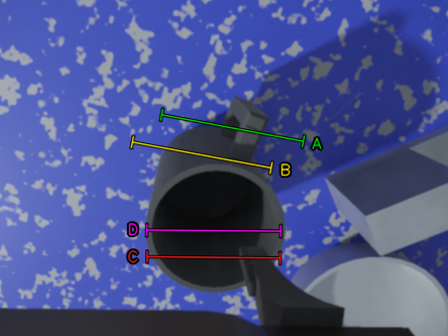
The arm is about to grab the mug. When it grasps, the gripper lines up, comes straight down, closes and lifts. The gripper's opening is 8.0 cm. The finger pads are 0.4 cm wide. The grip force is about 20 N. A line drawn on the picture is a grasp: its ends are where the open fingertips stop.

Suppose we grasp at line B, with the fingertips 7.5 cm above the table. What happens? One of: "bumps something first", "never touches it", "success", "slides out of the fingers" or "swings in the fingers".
success
